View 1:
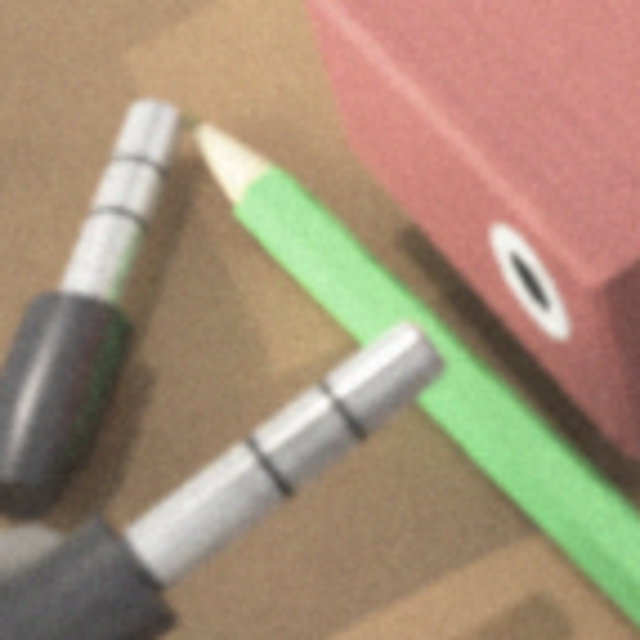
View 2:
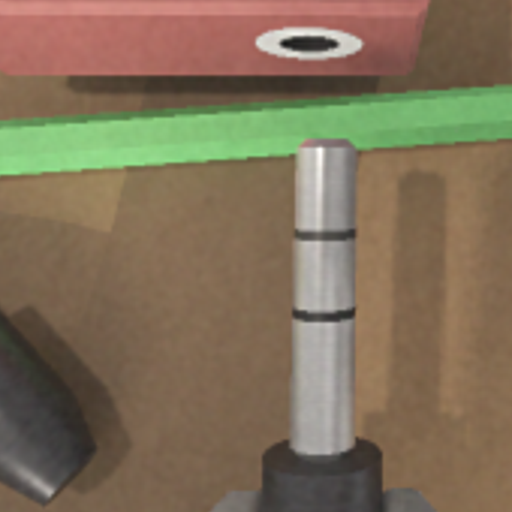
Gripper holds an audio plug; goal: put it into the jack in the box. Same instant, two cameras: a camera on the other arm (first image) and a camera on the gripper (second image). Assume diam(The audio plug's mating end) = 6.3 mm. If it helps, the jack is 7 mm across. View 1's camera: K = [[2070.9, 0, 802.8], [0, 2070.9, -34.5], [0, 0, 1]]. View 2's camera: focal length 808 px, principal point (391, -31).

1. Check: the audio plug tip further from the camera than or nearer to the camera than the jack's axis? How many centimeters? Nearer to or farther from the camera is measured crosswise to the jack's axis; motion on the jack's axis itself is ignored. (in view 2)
nearer, 0.33 cm
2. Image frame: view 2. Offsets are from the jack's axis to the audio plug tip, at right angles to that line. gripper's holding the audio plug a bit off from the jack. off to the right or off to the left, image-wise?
to the right
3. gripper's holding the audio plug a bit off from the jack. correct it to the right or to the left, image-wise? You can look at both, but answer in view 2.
to the left
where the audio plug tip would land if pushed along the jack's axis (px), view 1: (539, 275)
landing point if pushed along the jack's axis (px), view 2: (329, 35)
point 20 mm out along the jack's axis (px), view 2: (303, 227)
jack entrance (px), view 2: (309, 43)
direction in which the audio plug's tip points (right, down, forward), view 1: [0.76, -0.57, 0.32]
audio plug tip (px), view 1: (432, 342)
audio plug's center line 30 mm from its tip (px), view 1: (139, 568)
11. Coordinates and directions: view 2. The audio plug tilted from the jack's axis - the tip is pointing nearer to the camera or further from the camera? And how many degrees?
nearer, 9 deg
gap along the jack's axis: 1.13 cm
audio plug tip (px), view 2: (326, 138)
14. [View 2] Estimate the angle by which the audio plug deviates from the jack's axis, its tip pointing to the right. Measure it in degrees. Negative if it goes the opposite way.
-1
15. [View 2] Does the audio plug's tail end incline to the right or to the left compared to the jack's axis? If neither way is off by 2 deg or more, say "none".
none
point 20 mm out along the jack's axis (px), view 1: (340, 401)
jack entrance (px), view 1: (530, 281)
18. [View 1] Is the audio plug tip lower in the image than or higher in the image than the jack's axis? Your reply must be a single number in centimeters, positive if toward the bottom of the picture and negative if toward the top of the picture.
-0.01
